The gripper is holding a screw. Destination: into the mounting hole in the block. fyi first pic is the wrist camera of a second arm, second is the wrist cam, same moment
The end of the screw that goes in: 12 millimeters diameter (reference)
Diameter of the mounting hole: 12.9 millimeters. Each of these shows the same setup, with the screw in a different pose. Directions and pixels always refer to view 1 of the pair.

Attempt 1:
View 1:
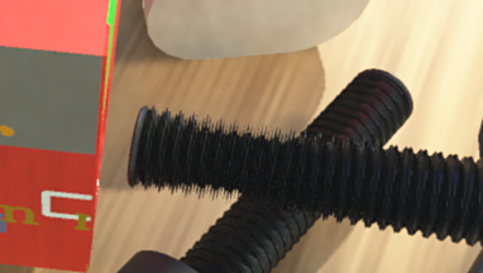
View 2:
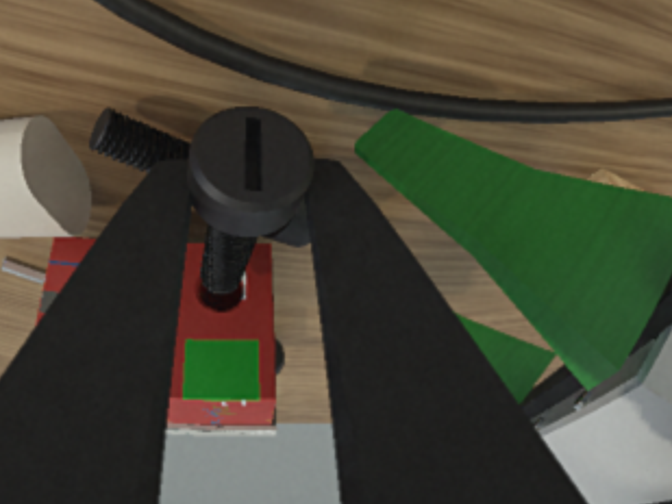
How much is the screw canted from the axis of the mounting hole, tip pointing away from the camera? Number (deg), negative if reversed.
8.1
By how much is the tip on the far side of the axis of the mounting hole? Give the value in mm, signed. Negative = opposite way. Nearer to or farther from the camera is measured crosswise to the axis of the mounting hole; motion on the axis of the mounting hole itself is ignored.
1.8
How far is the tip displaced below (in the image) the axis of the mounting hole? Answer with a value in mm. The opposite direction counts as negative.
1.2

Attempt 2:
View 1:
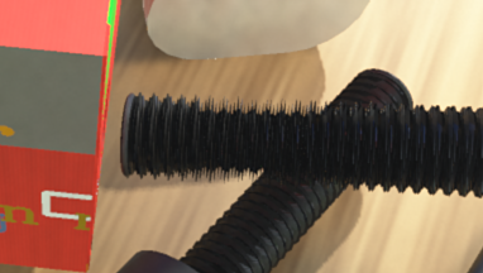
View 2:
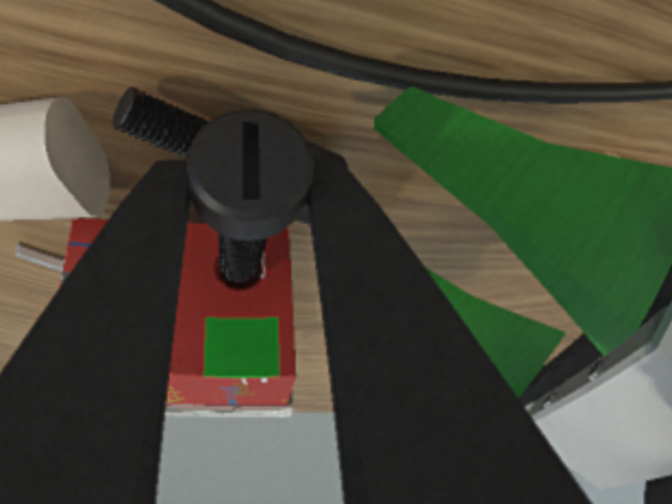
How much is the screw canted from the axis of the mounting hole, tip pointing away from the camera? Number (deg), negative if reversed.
8.6
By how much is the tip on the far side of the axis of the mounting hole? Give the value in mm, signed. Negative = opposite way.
0.1
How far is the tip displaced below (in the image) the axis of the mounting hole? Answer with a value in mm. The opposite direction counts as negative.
-0.2
